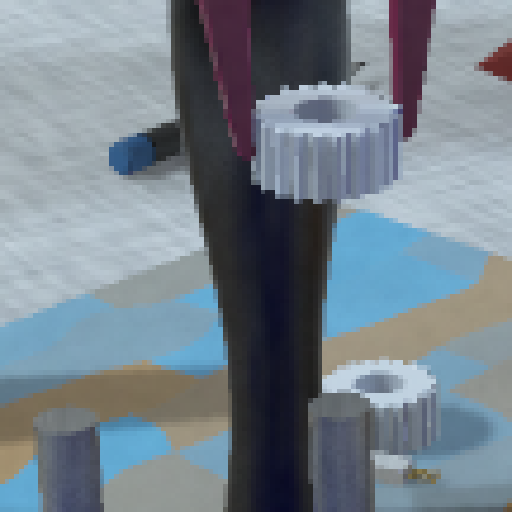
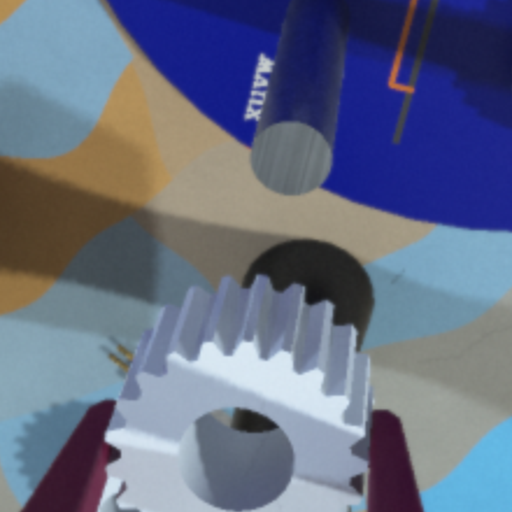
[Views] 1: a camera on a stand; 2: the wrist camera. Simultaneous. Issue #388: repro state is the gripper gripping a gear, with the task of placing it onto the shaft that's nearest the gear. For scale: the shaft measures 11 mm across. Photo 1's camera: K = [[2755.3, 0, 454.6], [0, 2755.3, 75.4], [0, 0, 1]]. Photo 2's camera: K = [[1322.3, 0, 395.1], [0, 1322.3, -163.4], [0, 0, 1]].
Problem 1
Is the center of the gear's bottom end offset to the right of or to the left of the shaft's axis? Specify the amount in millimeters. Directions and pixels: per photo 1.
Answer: 0.8 mm left
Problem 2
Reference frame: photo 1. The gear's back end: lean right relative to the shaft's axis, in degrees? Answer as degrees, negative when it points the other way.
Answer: 1
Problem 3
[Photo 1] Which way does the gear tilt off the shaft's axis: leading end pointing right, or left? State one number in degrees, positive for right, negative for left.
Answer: -1
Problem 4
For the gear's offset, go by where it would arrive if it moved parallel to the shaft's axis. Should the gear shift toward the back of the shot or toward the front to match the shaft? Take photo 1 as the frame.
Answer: Toward the front
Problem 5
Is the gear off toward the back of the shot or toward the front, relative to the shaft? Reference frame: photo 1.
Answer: Toward the back
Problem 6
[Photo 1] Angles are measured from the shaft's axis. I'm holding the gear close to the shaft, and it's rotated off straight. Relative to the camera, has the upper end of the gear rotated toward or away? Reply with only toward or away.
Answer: toward
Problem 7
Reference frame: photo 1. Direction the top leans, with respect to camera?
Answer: Toward the camera.
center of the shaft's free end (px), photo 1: (340, 405)
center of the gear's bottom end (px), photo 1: (326, 174)
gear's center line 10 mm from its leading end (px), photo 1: (326, 119)
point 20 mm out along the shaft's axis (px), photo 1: (336, 300)
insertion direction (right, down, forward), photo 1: [0.02, 0.95, 0.32]
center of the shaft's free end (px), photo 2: (290, 159)
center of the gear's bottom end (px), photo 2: (252, 385)
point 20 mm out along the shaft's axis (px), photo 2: (275, 239)
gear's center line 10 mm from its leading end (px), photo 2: (238, 447)
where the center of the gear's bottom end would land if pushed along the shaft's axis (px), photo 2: (290, 183)
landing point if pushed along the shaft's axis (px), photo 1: (335, 396)
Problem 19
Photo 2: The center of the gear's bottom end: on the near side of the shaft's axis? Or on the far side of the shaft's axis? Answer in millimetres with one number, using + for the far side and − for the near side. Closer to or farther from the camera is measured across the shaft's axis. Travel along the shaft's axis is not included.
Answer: 3.6
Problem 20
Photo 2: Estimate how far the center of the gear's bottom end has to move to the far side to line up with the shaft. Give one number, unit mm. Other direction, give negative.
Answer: -3.6
